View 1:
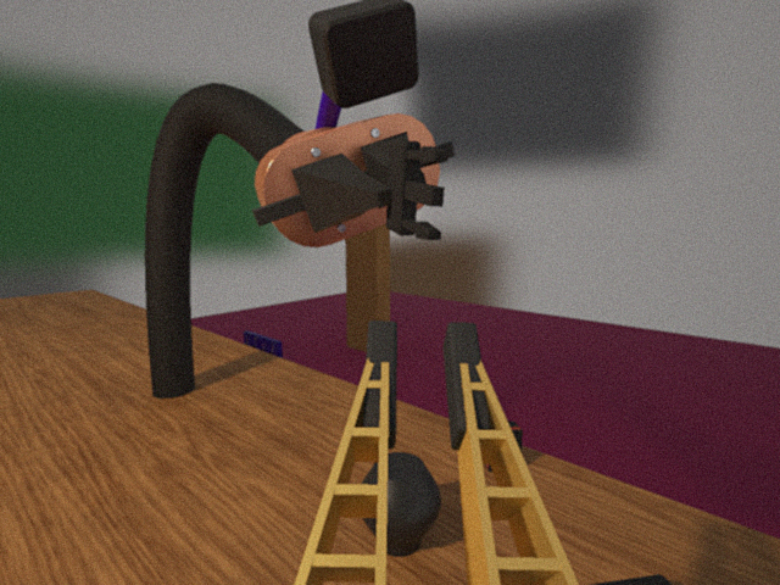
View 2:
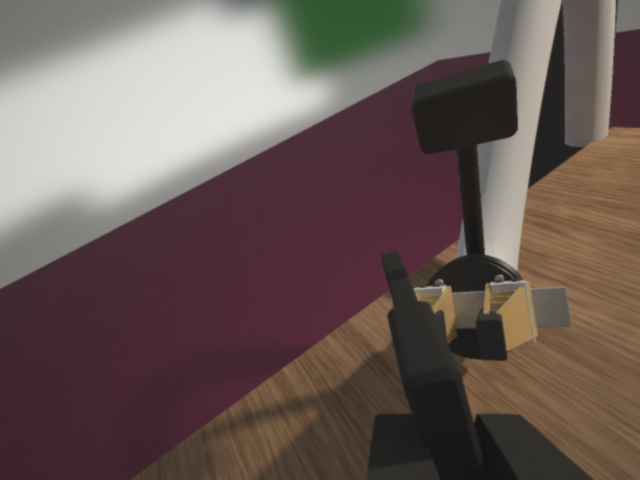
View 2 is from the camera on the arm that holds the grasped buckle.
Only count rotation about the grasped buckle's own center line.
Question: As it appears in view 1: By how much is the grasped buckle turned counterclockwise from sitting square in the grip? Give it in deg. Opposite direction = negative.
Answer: -20

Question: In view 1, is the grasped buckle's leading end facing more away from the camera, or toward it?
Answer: Toward

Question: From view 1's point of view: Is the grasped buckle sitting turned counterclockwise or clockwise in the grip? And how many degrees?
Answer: Clockwise, 20 degrees

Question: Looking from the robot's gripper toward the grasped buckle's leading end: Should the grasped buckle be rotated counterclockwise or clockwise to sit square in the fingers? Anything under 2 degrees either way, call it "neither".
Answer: Clockwise
